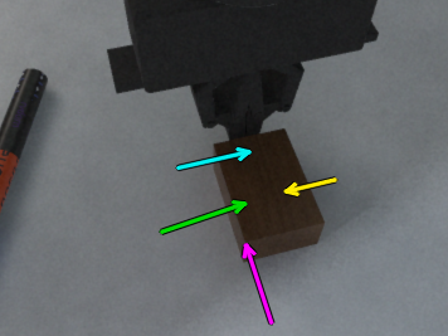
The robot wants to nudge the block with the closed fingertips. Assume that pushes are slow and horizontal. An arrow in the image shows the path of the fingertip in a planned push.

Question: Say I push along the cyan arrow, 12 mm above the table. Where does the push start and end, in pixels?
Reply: From (178, 167) to (248, 151)

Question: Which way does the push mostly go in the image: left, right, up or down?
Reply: right

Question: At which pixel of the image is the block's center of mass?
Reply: (264, 193)

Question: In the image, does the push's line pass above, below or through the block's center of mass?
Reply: Above it

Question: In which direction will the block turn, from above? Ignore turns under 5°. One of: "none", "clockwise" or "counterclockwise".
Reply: clockwise
